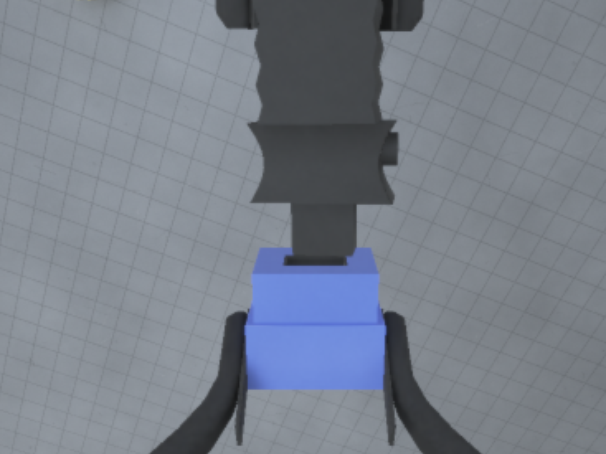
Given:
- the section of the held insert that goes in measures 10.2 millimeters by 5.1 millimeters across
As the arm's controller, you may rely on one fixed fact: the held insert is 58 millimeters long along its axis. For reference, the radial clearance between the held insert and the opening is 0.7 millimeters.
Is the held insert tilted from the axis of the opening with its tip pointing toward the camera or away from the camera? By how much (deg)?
Toward, 2°
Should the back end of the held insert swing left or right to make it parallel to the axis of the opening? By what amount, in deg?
Right, 1°
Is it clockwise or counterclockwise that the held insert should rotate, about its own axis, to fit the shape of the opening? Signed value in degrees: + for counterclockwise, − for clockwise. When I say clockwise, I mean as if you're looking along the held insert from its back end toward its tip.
9
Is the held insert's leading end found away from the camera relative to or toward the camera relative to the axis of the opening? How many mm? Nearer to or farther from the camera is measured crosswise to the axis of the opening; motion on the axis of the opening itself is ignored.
Toward, 23 mm
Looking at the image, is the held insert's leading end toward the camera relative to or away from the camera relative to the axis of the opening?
Toward
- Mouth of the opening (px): (315, 260)
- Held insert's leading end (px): (324, 252)
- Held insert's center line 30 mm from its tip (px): (323, 60)
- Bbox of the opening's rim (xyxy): [286, 255, 344, 264]
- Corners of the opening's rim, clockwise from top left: (287, 255), (343, 255), (344, 264), (286, 264)
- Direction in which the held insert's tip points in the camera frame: [0.01, 0.95, 0.33]
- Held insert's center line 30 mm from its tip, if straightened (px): (325, 60)
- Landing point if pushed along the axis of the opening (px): (324, 296)
